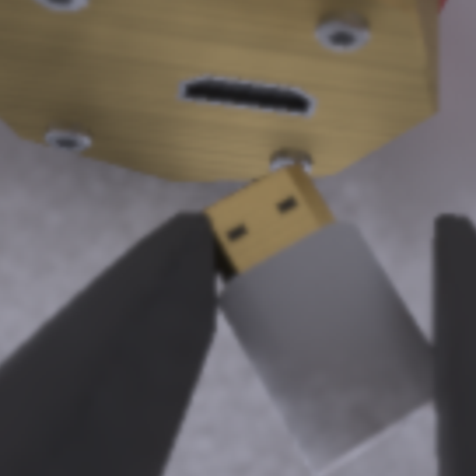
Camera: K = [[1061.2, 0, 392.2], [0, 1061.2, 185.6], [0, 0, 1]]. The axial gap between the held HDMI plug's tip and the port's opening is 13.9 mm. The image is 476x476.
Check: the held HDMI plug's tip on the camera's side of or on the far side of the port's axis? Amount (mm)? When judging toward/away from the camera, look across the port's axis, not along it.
2.8 mm to the camera's side
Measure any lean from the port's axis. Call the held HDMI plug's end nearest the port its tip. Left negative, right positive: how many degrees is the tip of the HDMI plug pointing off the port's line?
-33°
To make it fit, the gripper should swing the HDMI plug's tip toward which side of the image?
Right
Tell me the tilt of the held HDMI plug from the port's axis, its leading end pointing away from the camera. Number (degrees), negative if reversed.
0
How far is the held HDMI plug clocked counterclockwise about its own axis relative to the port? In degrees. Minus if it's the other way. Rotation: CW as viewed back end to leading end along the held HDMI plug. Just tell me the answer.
+15
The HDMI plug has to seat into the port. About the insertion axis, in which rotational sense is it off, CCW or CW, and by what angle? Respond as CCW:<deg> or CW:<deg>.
CCW:15
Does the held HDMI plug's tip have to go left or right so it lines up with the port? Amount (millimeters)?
0.5 mm left
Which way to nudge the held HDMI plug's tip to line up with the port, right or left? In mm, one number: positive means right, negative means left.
-0.5
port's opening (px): (248, 95)
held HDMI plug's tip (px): (245, 193)
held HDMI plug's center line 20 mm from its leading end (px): (336, 347)
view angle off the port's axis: 61°
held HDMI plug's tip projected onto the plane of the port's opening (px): (254, 83)
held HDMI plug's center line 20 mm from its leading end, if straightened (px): (231, 371)
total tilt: 33°
